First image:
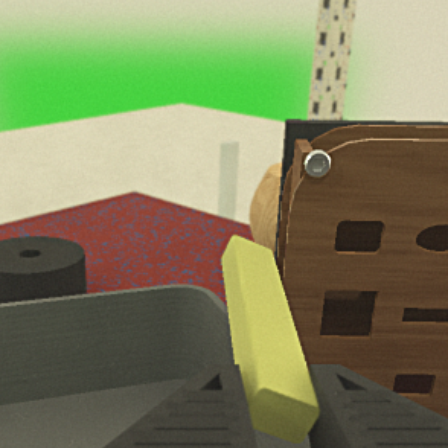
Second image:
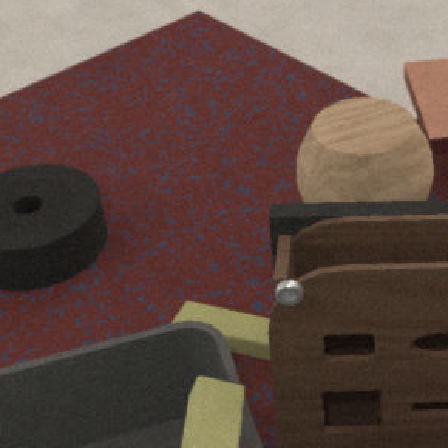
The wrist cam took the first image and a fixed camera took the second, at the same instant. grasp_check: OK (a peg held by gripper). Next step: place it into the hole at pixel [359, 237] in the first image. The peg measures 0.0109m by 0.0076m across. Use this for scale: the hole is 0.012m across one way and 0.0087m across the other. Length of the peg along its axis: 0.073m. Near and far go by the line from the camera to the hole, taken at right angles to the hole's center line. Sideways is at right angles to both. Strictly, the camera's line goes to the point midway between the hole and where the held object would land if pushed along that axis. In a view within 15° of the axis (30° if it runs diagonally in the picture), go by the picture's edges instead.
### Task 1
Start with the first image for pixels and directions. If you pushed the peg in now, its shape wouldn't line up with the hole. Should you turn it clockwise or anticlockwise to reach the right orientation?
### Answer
Turn it anticlockwise.

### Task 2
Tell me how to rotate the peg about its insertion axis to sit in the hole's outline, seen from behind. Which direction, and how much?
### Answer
Counterclockwise, 22 degrees

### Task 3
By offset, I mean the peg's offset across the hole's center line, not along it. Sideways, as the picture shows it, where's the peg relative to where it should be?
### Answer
Too far left

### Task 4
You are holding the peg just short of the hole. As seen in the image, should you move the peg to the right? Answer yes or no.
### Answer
Yes

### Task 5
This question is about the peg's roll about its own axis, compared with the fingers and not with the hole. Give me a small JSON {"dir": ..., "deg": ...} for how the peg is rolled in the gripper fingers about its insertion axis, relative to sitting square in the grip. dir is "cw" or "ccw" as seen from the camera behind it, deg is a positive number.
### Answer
{"dir": "cw", "deg": 23}

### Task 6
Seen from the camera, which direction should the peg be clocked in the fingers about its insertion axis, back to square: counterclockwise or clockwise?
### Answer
counterclockwise
